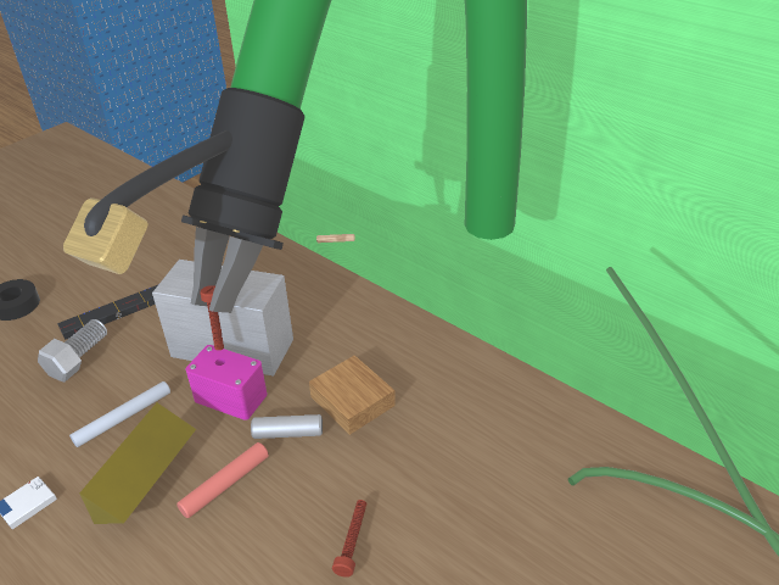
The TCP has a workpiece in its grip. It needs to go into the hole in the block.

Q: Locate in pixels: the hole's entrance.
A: (220, 362)

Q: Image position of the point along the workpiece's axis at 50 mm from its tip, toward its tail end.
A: (210, 296)

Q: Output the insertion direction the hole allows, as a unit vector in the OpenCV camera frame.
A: [0.03, 0.77, 0.63]

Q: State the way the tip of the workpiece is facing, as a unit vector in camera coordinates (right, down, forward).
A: [0.02, 0.85, 0.52]

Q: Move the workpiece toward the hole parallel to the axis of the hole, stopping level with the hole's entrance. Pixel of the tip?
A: (221, 359)

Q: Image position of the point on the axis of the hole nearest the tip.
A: (217, 351)

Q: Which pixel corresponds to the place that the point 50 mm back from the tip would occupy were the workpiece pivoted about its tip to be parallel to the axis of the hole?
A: (208, 302)

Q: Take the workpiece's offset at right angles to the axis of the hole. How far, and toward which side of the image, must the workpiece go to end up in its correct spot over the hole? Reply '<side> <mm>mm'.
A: left 2mm

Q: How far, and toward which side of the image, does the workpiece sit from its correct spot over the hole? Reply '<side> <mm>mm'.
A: right 2mm

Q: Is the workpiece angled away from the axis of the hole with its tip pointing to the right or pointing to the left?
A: left

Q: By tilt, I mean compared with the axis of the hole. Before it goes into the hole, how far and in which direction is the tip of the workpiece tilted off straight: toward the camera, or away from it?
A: 8° toward the camera

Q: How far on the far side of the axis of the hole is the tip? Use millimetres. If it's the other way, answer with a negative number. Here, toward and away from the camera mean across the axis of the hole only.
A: 3

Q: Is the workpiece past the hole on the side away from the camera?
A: Yes

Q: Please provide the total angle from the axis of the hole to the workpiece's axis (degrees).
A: 8 deg
